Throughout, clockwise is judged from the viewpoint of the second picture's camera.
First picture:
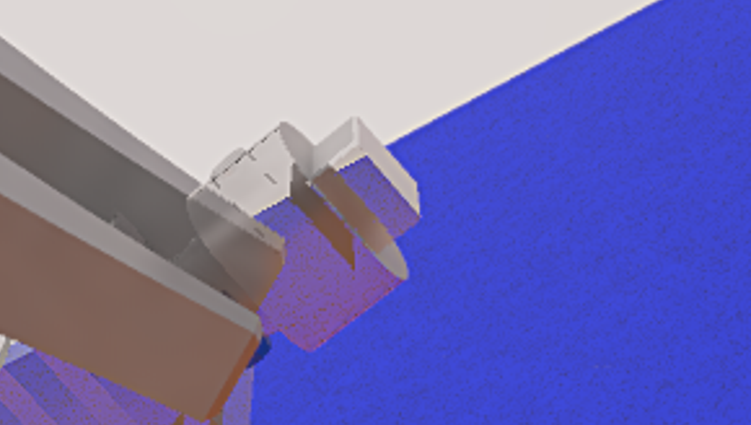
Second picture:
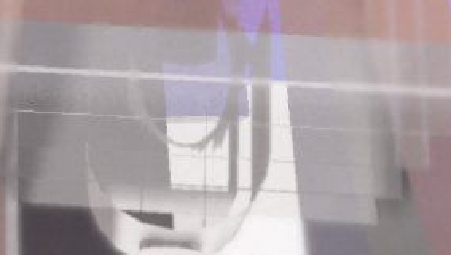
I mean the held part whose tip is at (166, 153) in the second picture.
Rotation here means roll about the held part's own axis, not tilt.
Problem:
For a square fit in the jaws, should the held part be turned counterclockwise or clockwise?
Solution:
counterclockwise
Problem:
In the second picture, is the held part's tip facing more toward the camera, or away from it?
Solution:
away
